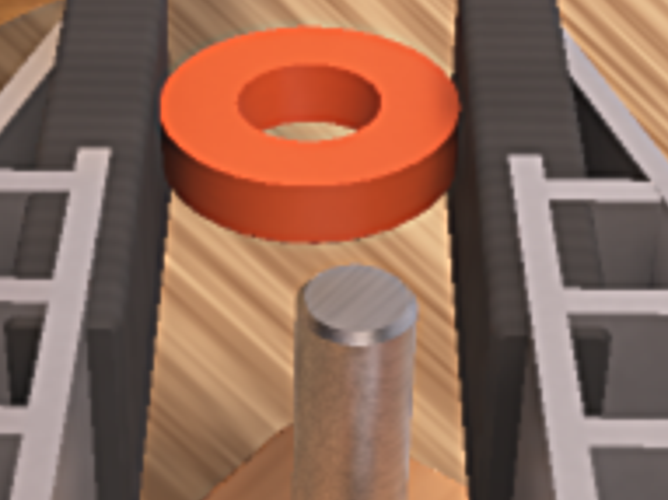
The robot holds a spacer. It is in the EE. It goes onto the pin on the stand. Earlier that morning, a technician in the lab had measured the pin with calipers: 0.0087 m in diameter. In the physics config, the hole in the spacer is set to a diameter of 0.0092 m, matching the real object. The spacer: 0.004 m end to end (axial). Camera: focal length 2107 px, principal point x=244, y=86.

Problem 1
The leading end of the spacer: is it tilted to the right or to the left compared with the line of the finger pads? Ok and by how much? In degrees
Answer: right, 1°
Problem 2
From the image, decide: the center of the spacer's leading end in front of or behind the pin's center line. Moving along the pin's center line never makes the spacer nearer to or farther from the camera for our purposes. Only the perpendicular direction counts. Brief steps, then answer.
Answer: Leading end at x=309, y=160, pin at x=356, y=297
Gap along the axis ≈ 15.6 mm
Pushed straight on, it lands at x=306, y=343
Its miss has a component of 47.5 px toward the viewer
Scale that way ≈ 9.44 px/mm
Offset = 47.5 / 9.44 = 5.0 mm
=> in front
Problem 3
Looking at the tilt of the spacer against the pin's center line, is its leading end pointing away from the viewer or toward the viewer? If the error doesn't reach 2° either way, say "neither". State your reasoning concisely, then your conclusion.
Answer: Leading end at x=309, y=160
10 mm back along its center line: x=309, y=25
If it were straight, that would be at x=311, y=29
The difference has a component of 4.2 px away from the viewer
At about 8.77 px/mm, that's 4.2 / 8.77 = 0.5 mm
Its back end leans asin(0.5 / 10) = 3° that way, so its leading end points toward the viewer
=> toward
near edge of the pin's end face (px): x=356, y=331
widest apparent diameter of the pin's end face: 104 px
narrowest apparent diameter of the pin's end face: 67 px
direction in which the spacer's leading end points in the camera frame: [0.02, 0.85, 0.52]
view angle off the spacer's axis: 56°
